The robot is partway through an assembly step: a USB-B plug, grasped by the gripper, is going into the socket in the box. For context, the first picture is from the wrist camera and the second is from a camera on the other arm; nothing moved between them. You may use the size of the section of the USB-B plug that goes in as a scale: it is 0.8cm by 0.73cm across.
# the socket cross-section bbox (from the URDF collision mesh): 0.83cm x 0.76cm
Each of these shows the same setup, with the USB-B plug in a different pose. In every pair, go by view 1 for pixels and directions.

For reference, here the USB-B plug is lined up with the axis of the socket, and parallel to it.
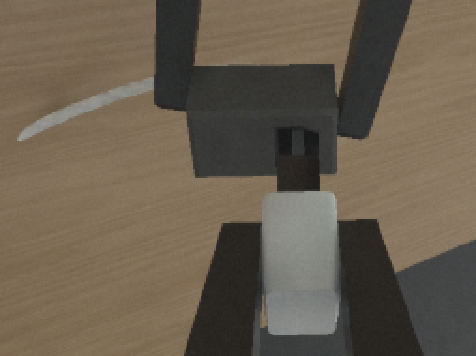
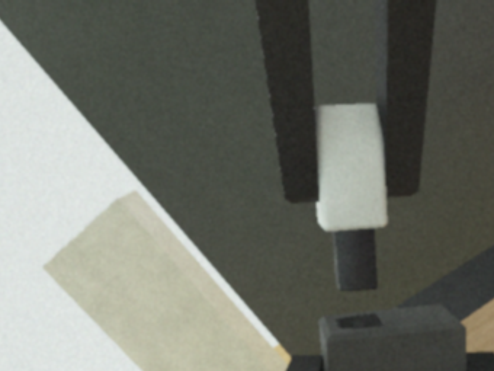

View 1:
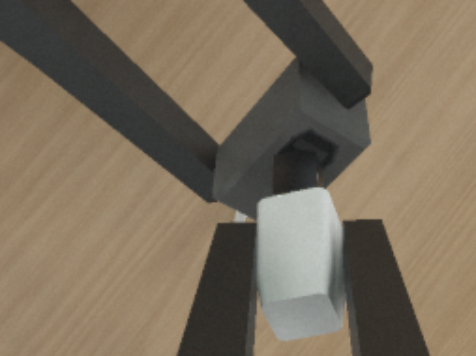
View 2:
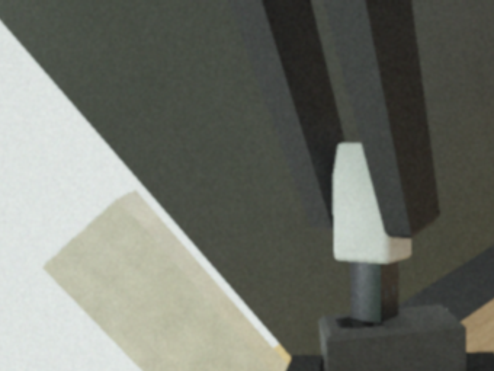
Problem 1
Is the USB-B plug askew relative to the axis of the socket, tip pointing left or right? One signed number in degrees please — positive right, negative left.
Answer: 0

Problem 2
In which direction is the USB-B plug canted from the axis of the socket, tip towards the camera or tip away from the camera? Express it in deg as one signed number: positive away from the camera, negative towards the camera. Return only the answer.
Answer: -4

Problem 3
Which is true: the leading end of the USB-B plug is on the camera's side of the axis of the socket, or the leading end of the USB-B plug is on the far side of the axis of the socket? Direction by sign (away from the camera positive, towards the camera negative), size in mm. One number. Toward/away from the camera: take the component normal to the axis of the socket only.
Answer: 2.4

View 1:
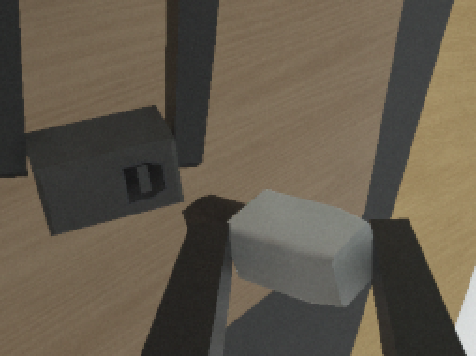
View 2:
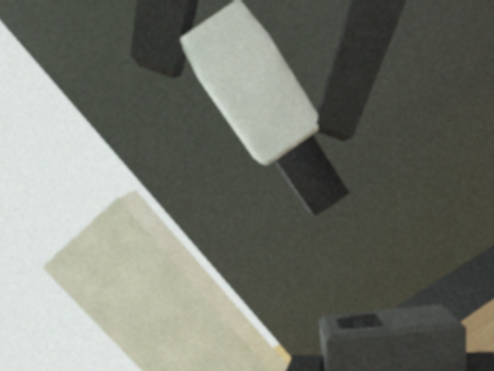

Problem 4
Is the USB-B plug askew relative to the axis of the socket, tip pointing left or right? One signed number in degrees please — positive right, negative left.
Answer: -31

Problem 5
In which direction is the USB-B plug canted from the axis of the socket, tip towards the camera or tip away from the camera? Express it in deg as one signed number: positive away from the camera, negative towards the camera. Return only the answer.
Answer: 1

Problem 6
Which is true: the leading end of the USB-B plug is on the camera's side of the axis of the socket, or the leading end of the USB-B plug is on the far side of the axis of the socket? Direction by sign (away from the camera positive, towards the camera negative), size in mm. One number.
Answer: -4.1

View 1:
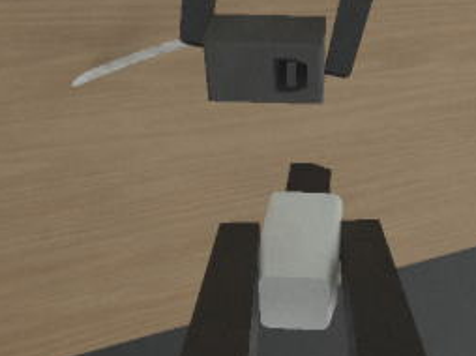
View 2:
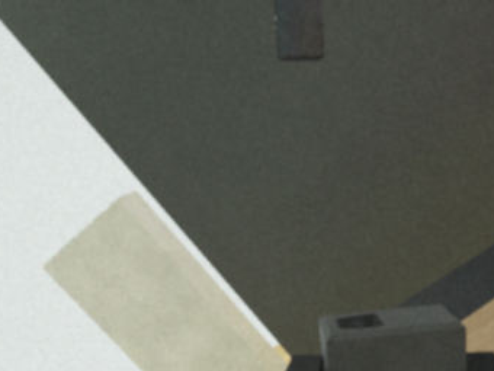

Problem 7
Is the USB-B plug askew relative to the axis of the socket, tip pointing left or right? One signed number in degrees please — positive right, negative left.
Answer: 1

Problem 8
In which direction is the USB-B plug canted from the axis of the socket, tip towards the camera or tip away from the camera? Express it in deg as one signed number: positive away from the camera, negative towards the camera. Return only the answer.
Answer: 2

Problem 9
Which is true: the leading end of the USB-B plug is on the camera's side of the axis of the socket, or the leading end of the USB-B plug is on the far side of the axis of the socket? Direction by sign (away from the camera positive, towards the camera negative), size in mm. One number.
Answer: -5.0

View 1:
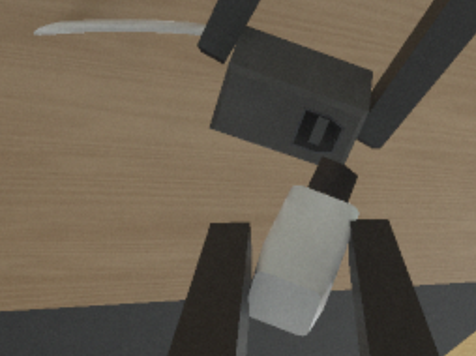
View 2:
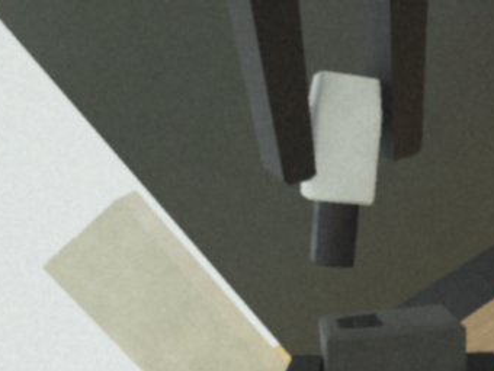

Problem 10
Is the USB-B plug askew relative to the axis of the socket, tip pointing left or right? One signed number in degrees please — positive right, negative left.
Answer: 9

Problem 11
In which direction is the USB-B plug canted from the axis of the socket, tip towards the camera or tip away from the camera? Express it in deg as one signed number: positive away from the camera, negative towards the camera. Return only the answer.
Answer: 1

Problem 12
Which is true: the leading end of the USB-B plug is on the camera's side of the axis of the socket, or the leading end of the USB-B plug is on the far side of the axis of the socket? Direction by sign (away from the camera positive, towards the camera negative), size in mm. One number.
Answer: 0.7
